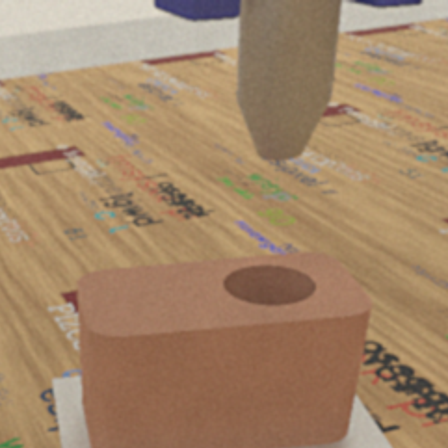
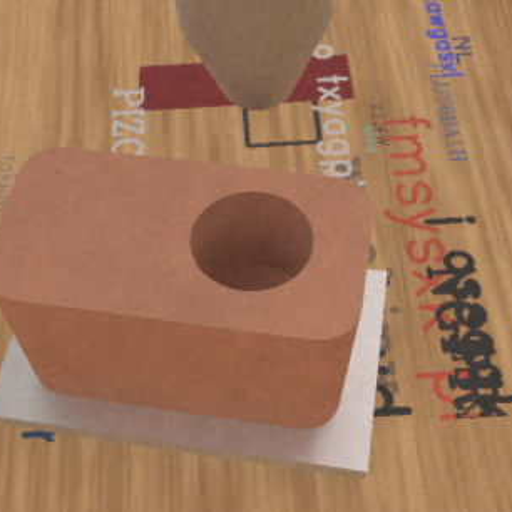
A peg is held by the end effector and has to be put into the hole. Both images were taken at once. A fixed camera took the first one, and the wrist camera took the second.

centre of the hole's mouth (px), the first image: (269, 284)
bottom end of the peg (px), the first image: (279, 152)
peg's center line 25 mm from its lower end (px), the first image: (288, 28)
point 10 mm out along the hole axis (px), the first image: (273, 244)
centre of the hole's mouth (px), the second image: (251, 239)
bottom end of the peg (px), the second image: (258, 84)
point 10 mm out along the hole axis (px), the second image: (251, 200)
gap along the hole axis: 30.2 mm
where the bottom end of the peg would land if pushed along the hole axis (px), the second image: (257, 225)
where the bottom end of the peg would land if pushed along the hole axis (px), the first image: (266, 278)
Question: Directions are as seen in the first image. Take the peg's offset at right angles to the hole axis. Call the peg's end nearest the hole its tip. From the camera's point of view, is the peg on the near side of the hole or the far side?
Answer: The far side.
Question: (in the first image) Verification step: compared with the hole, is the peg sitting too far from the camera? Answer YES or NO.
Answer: YES
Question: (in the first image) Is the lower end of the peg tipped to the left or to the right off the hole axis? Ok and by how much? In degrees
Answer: right, 1.9 degrees
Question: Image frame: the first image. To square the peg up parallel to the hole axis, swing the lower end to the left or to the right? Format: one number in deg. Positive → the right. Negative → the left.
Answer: -1.9
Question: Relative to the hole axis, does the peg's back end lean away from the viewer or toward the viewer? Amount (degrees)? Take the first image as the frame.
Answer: toward, 2.0 degrees
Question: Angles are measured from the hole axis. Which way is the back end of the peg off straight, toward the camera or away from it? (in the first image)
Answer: Toward the camera, by 2.0°.
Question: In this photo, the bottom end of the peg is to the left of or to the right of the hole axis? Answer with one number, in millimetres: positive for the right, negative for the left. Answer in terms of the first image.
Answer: -0.6
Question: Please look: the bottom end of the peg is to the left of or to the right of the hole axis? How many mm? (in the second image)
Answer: right, 0.9 mm
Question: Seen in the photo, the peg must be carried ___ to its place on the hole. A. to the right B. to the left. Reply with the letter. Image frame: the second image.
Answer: B
